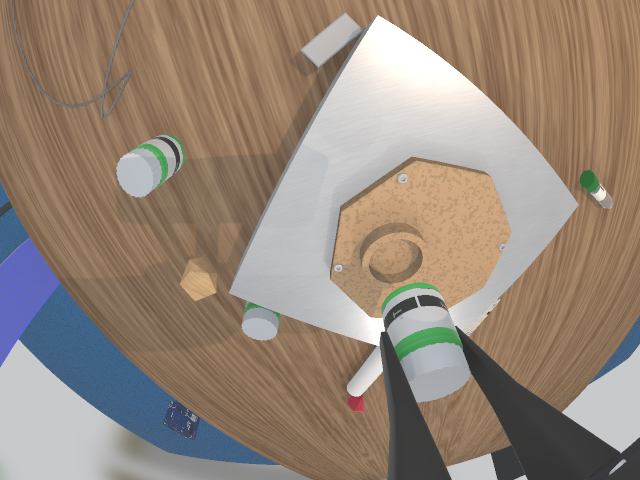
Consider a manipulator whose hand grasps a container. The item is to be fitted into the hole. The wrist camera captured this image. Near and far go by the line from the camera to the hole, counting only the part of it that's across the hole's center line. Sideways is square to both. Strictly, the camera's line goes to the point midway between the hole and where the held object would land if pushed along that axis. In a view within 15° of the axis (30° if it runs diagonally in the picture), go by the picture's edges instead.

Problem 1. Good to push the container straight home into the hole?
Yes. It's lined up and straight, so guide it straight in.

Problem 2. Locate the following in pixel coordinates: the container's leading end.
[411, 303]

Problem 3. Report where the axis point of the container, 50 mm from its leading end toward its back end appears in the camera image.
[435, 384]

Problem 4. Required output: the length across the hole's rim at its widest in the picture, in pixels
55 px

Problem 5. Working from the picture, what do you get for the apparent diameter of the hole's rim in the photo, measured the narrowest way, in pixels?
42 px

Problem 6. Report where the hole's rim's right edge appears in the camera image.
[422, 253]

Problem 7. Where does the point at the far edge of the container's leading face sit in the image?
[415, 319]

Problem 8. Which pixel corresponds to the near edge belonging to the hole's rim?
[388, 241]

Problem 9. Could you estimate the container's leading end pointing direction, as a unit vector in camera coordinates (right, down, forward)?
[0.00, -0.54, 0.84]

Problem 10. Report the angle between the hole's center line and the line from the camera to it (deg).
40°

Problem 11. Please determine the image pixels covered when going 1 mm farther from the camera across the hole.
1.2

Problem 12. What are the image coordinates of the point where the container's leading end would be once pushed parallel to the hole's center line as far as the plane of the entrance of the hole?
[396, 262]
